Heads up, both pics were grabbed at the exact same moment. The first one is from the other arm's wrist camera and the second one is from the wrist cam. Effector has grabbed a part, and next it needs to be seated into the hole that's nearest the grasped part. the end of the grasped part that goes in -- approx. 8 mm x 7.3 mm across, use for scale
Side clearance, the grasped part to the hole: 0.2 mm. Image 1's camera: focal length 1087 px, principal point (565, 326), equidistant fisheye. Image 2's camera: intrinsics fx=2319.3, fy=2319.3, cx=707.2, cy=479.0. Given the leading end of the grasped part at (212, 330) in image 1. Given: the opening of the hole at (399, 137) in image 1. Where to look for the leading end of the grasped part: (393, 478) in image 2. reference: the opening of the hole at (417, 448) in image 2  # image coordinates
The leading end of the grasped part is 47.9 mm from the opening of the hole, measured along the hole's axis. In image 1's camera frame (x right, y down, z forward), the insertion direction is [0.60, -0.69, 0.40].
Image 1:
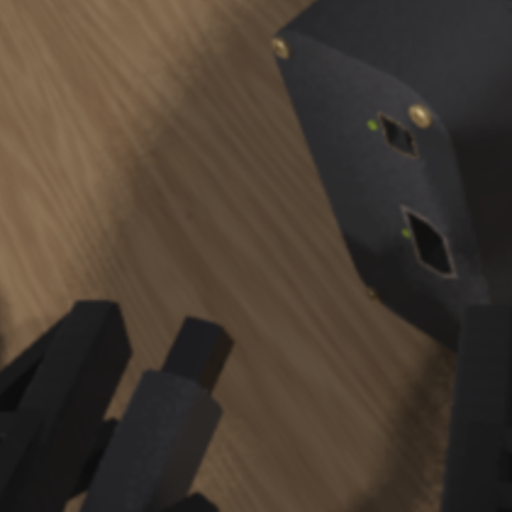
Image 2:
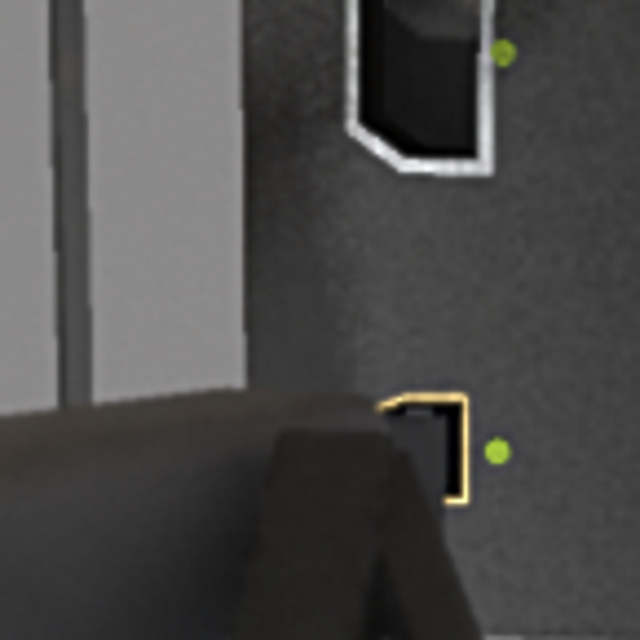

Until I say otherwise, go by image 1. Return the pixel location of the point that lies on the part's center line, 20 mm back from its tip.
(166, 430)
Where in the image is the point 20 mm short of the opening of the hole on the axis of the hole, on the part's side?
(323, 207)
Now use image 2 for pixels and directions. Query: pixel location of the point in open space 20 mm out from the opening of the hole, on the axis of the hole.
(387, 498)
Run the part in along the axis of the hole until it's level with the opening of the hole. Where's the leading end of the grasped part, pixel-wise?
(464, 363)
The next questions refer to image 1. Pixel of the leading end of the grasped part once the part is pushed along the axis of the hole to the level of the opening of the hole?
(392, 156)
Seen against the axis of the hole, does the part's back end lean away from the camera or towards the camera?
towards
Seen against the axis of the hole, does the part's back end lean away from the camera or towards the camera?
towards
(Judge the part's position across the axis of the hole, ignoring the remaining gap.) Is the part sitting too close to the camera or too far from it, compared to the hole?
Too far
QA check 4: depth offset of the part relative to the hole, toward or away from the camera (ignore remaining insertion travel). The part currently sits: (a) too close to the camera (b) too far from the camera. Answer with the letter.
b
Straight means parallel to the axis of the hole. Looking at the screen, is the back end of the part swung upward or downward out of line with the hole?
downward
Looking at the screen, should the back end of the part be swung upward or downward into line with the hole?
upward
